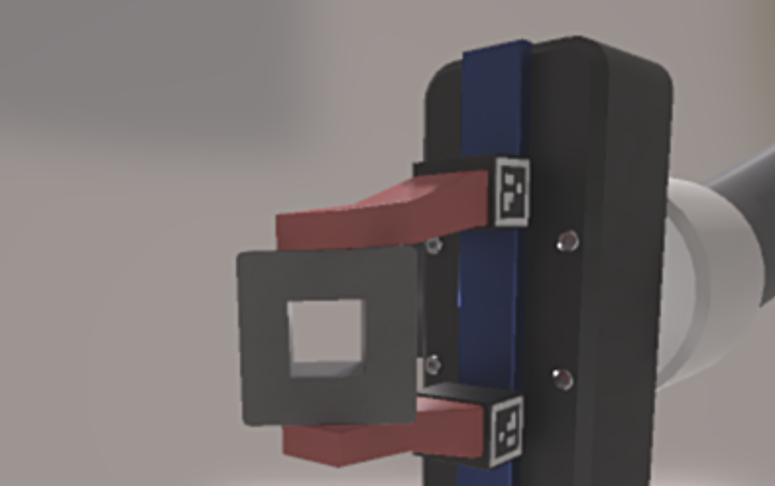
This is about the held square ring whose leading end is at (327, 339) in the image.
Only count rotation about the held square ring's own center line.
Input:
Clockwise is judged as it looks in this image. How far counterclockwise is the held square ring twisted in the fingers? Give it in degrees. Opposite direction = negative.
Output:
0
